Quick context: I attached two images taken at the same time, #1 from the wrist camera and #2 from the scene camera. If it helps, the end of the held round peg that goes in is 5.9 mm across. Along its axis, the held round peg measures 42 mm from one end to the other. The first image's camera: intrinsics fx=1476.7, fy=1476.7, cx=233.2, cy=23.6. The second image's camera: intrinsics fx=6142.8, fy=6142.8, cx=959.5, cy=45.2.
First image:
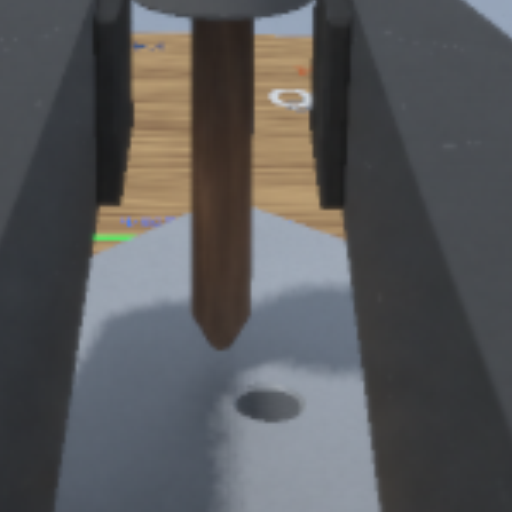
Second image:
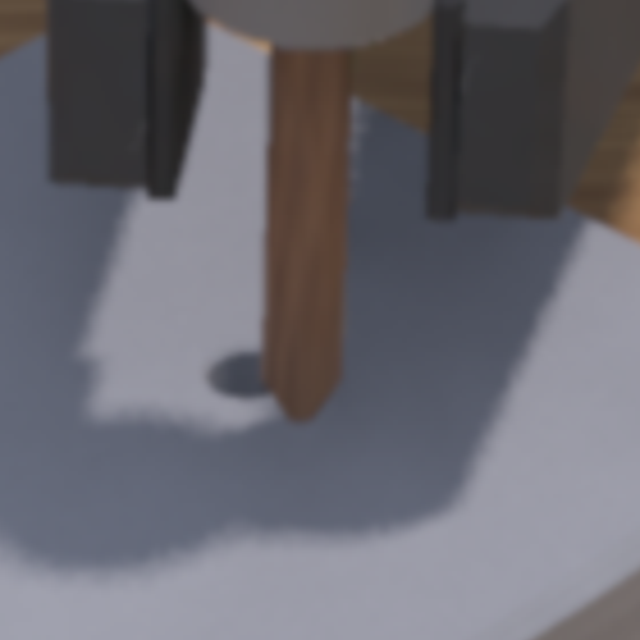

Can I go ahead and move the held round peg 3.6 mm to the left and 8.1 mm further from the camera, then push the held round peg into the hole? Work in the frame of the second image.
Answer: No. Swing the held round peg's top 2° to the left, pivoting on its tip. Then make that move, and push it straight in.
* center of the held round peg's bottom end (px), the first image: [221, 344]
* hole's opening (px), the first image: [268, 402]
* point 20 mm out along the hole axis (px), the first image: [281, 206]
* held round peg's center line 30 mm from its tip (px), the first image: [222, 56]
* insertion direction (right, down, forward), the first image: [-0.05, 0.96, 0.28]
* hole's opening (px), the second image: [248, 371]
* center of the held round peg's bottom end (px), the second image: [300, 414]
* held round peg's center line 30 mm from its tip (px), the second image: [310, 61]
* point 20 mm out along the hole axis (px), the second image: [242, 143]
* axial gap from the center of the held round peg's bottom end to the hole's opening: 1.7 mm
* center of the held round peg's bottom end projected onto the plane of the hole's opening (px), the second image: [300, 434]
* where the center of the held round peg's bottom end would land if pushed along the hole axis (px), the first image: [220, 360]

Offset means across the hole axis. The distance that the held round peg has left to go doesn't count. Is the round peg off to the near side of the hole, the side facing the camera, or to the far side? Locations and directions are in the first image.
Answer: far
